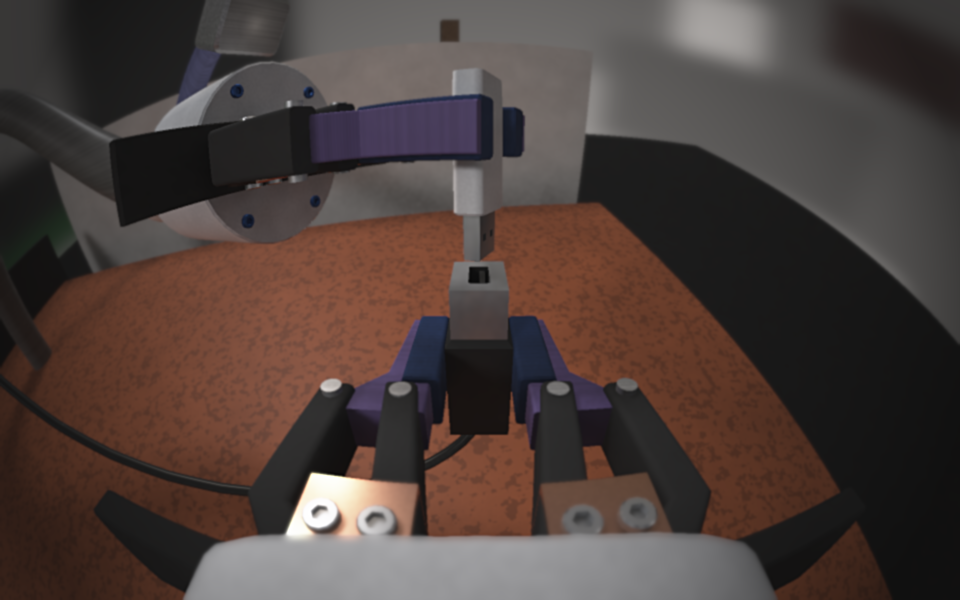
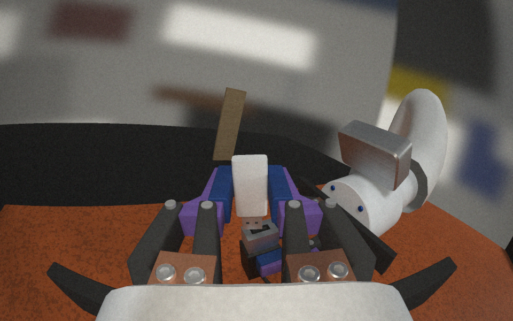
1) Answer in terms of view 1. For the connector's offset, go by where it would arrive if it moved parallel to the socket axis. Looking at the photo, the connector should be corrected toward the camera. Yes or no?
Yes

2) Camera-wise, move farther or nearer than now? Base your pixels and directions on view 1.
Nearer

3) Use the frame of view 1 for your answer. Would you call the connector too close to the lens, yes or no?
No
